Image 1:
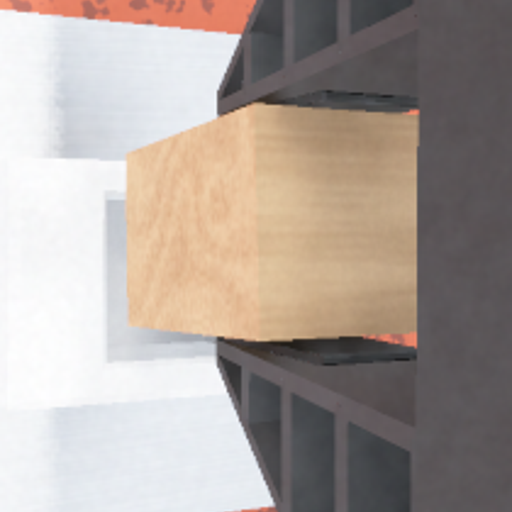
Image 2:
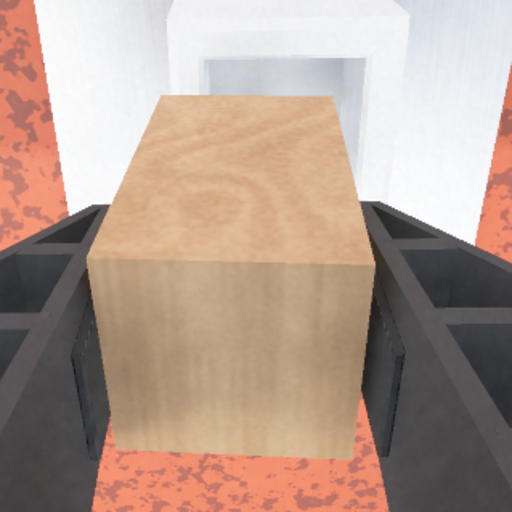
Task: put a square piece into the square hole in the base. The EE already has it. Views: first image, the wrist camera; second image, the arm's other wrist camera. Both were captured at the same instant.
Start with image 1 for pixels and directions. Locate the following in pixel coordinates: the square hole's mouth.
[184, 278]

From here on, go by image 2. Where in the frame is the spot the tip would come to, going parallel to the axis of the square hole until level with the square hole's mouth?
[245, 143]

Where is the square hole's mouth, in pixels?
[283, 135]

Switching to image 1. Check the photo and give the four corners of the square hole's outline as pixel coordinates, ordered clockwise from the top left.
[108, 195], [256, 198], [255, 355], [107, 363]

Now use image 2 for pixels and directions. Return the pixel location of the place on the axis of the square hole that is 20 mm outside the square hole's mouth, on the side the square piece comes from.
[292, 182]

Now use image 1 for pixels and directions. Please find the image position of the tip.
[204, 239]

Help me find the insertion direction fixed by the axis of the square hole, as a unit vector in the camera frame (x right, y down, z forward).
[-0.41, 0.00, 0.91]

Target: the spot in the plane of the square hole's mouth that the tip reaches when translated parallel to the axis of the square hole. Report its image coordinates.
[177, 238]

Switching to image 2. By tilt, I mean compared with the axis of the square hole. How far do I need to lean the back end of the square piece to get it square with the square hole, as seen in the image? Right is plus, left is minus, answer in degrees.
4°

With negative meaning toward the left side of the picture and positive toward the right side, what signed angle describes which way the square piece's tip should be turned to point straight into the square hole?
-4°

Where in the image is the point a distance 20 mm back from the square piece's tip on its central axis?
[241, 231]

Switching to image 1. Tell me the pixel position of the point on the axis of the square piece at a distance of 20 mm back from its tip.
[256, 233]

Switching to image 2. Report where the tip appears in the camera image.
[246, 171]

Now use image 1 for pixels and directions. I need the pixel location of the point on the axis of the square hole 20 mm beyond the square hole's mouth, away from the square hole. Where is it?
[230, 284]

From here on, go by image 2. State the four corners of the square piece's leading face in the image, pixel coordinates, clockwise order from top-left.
[161, 94], [333, 95], [323, 240], [171, 236]

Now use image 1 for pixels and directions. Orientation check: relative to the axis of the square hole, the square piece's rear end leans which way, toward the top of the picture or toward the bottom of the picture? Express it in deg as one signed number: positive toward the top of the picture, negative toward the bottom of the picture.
3

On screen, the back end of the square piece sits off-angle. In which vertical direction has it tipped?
Up
